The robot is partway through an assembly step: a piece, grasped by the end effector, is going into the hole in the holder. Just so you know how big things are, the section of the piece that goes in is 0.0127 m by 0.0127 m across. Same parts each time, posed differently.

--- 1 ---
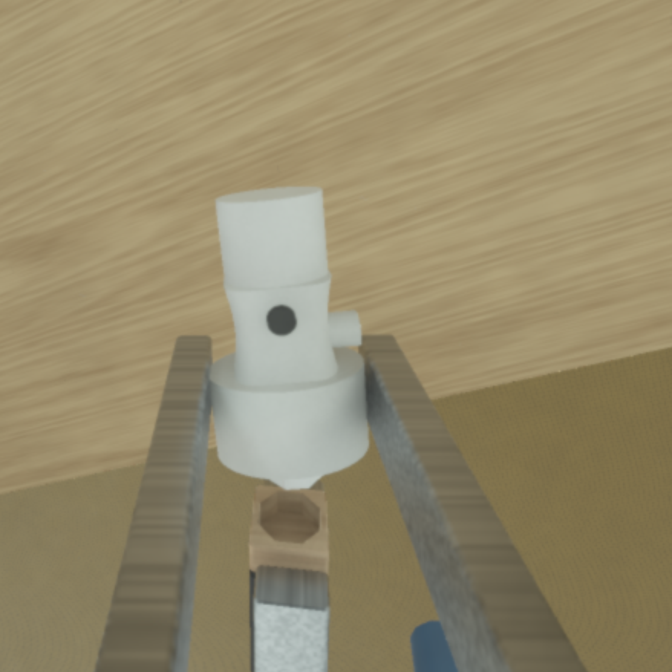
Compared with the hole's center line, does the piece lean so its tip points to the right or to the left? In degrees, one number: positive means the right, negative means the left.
5.6
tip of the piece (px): x=294, y=468
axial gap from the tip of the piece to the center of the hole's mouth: 0.93 cm

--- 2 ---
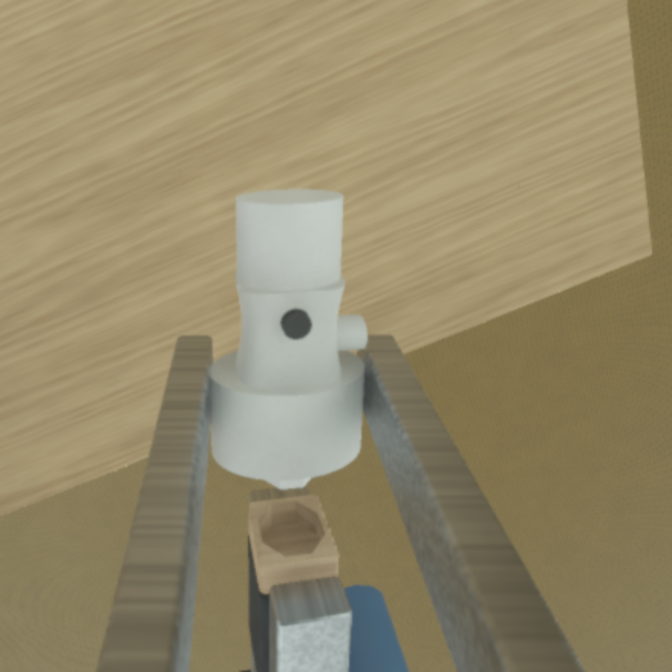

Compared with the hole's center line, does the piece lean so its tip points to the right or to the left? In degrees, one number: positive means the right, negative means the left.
0.0
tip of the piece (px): x=286, y=467
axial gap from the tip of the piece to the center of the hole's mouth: 0.94 cm

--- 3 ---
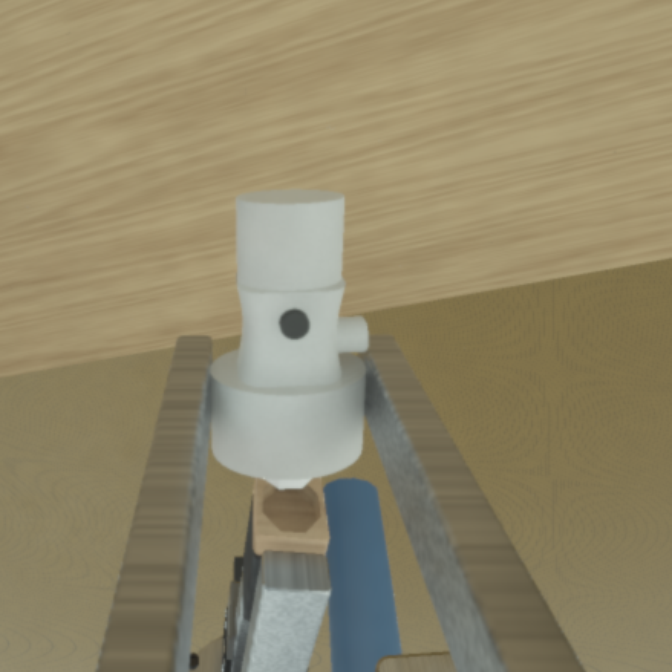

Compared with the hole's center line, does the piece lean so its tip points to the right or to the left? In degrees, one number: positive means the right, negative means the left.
8.4
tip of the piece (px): x=286, y=467
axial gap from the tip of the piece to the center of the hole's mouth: 1.32 cm
